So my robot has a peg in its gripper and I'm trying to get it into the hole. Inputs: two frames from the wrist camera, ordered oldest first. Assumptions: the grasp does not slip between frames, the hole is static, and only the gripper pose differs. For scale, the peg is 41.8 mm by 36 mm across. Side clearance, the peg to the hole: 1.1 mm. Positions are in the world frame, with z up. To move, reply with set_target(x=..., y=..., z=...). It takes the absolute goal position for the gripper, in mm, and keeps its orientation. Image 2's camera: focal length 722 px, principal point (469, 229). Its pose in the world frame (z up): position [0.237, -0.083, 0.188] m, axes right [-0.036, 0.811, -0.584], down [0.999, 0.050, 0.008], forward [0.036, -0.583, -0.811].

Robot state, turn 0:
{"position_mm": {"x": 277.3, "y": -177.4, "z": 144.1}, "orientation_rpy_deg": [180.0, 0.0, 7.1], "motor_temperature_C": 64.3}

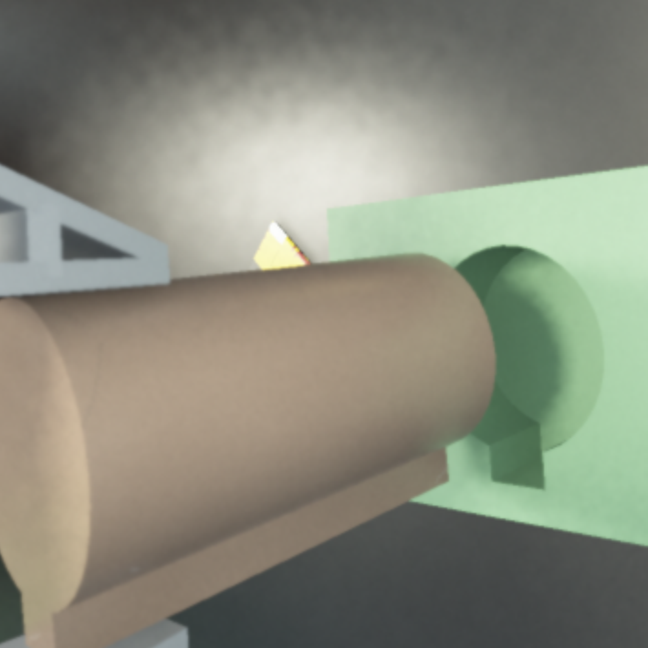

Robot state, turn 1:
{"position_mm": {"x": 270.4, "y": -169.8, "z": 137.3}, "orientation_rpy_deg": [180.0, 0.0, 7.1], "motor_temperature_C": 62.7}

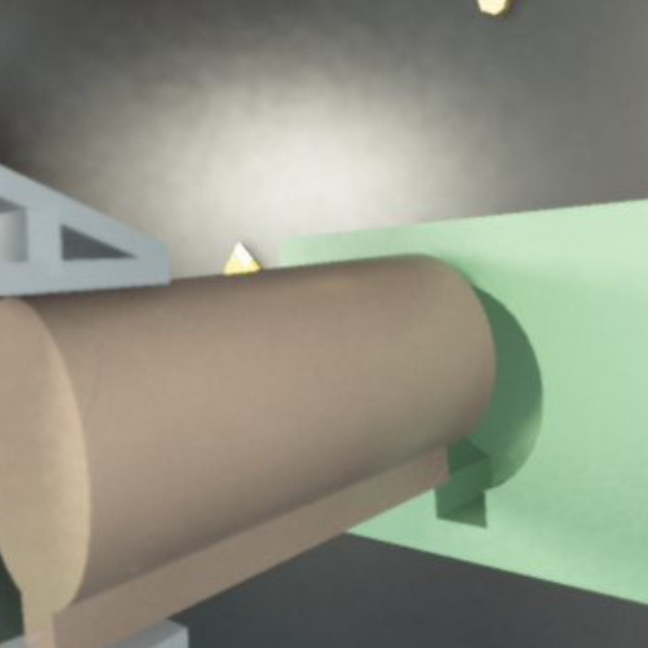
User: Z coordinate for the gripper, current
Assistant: 137.3
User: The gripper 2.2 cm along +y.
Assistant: set_target(x=270.4, y=-147.8, z=137.3)
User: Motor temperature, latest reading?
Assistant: 62.7 C
